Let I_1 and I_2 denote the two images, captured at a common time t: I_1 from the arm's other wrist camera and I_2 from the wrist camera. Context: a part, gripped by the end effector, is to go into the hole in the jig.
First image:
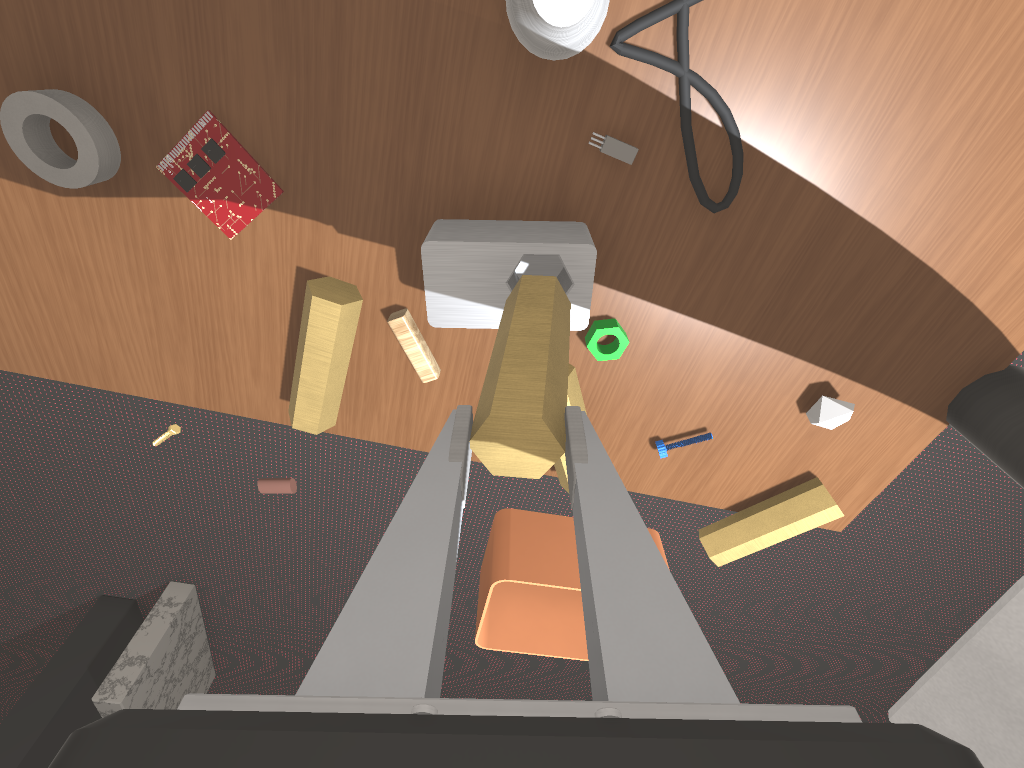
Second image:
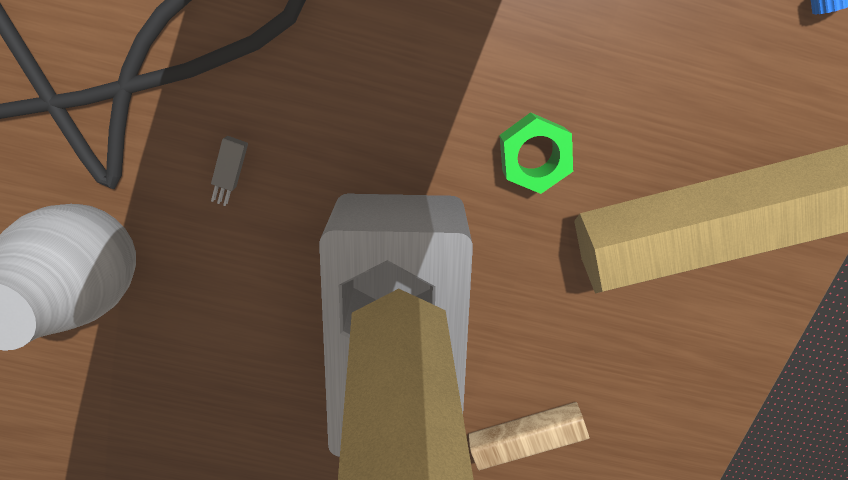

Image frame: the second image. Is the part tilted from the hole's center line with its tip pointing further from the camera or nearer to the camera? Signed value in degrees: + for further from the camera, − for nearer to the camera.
-5.4
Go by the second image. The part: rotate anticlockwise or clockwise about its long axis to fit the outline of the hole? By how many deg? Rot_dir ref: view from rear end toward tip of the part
0.9° clockwise
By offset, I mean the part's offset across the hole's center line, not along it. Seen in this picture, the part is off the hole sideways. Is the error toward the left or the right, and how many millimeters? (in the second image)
Toward the right, 5 mm
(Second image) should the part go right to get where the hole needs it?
no
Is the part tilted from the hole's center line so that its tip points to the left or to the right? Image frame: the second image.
left
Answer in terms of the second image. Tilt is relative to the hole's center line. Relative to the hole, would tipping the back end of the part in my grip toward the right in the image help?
No
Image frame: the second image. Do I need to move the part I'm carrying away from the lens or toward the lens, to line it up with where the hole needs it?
I need to move it toward the lens.
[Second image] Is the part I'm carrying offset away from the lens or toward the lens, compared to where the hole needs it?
It's offset away from the lens.
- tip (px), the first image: (538, 301)
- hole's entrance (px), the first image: (540, 283)
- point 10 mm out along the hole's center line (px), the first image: (540, 290)
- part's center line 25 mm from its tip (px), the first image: (534, 324)
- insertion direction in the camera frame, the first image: [0.02, -0.57, 0.82]
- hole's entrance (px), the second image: (387, 310)
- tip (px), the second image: (399, 333)
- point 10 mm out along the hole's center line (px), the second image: (385, 324)
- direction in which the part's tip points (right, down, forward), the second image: [-0.06, -0.46, 0.89]
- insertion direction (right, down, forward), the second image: [-0.01, -0.37, 0.93]
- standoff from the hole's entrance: 14 mm
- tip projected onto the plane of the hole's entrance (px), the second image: (400, 313)
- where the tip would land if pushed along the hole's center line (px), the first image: (537, 291)
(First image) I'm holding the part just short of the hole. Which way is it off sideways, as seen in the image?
Left.
